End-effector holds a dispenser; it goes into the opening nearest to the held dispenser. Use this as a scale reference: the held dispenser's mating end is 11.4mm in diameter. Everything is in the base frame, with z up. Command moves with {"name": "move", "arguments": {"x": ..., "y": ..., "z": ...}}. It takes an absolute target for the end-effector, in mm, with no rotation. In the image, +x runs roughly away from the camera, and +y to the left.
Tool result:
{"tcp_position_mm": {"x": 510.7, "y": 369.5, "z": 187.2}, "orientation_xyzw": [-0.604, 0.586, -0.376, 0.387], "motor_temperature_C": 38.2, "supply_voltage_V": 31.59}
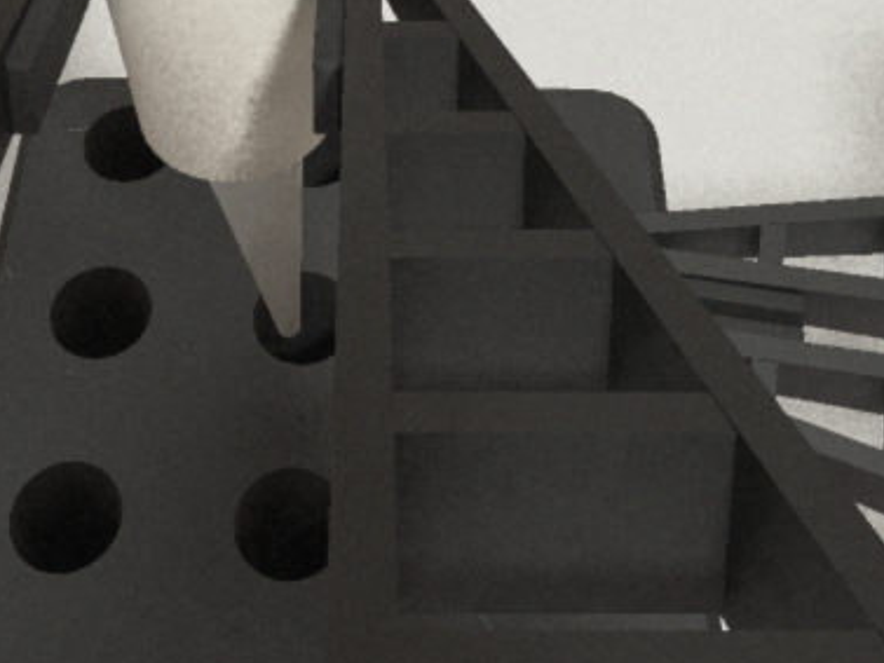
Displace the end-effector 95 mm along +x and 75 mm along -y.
{"name": "move", "arguments": {"x": 605.7, "y": 294.5, "z": 187.2}}
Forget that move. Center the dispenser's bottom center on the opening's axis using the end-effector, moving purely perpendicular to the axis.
{"name": "move", "arguments": {"x": 518.4, "y": 368.7, "z": 187.2}}
